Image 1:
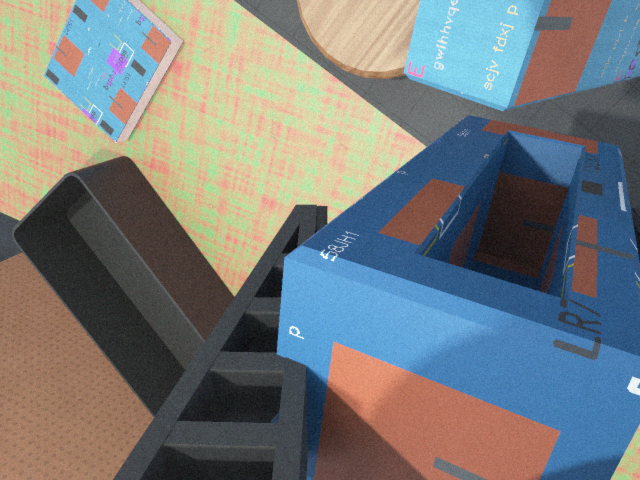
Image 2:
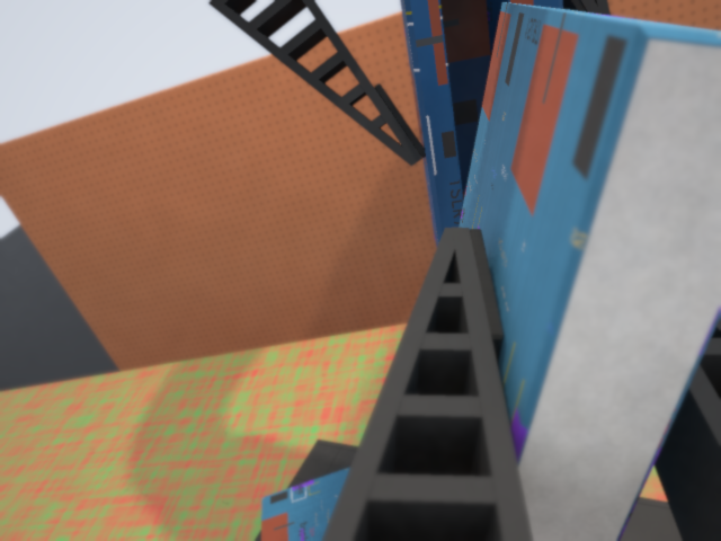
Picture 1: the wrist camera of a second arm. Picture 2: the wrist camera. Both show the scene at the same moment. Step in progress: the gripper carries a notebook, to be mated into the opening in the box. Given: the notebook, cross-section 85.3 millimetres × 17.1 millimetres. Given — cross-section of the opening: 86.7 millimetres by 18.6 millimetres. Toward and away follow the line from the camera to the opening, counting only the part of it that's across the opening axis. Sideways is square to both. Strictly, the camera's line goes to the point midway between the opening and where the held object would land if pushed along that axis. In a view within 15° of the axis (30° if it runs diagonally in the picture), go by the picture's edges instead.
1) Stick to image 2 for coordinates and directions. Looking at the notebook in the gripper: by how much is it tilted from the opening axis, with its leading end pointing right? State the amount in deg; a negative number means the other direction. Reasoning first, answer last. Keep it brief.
Leading end at (500, 169)
50 mm back along its center line: (526, 237)
If it were straight, that would be at (546, 243)
The difference has a component of 19.8 px left
At about 4.86 px/mm, that's 19.8 / 4.86 = 4.1 mm
Its back end leans asin(4.1 / 50) = 5° that way, so its leading end points right
Final answer: 5
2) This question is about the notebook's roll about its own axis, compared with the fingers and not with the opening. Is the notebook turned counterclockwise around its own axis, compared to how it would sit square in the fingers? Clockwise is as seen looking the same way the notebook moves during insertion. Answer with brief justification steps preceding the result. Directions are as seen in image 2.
Across its leading end, its midline runs from (472, 166) to (527, 173)
Square in the fingers, that would run from (472, 169) to (528, 170)
So it's rolled about 6° clockwise
Final answer: no
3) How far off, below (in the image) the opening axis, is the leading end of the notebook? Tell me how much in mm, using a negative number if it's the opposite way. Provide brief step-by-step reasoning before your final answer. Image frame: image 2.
Leading end at (500, 169), opening at (484, 116)
Gap along the axis ≈ 19.5 mm
Pushed straight in, it lands at (488, 150)
Its miss has a component of 34.4 px down in the image
Scale that way ≈ 3.23 px/mm
Offset = 34.4 / 3.23 = 10.7 mm
Final answer: 10.7
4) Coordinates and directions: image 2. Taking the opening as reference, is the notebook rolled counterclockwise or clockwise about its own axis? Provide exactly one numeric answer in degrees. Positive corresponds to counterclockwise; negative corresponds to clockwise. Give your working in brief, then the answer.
Across its leading end, its midline runs from (472, 166) to (527, 173)
Matched to the opening, that would run from (472, 174) to (528, 165)
So it's rolled about 17° clockwise
Final answer: -17
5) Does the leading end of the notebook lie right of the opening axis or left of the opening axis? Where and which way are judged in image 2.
right
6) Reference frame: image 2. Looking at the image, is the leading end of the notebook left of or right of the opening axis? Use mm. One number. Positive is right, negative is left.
2.2
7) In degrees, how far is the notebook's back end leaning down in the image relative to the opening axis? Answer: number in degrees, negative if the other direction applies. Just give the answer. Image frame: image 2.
-1
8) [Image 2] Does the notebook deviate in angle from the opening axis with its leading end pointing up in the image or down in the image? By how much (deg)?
1° down
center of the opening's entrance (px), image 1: (527, 182)
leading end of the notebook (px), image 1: (560, 75)
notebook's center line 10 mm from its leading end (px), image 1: (581, 21)
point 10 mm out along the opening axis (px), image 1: (542, 132)
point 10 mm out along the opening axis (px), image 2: (490, 124)
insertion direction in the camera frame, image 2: [0.03, -0.46, 0.89]
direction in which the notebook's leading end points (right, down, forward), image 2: [0.11, -0.44, 0.89]
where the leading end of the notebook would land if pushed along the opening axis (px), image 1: (532, 168)
